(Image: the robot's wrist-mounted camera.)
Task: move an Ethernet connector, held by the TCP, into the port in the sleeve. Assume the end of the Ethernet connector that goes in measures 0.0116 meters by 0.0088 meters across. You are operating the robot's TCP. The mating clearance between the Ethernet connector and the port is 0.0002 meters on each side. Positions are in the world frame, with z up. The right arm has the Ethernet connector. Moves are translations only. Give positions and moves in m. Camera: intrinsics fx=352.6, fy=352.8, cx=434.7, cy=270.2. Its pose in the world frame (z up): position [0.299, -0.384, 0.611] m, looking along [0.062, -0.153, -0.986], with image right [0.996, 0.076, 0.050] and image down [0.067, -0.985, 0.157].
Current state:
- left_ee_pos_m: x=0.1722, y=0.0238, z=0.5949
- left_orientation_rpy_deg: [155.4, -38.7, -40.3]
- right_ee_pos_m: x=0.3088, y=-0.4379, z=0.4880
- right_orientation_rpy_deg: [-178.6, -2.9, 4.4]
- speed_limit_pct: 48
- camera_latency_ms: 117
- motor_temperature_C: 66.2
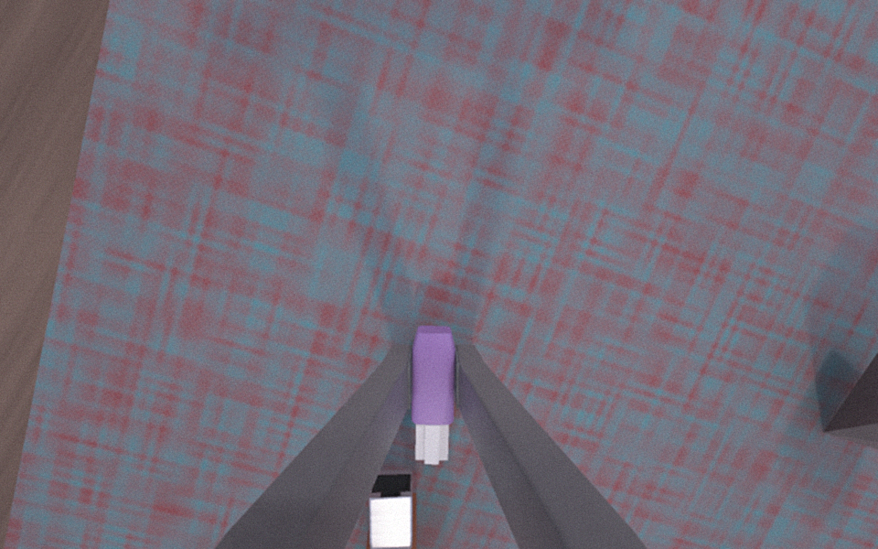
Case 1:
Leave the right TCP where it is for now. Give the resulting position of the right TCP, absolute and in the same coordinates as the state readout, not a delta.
x=0.3088, y=-0.4379, z=0.4880
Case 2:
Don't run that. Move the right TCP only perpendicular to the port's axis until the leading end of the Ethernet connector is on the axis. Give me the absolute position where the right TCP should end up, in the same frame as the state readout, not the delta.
x=0.2943, y=-0.4389, z=0.4928
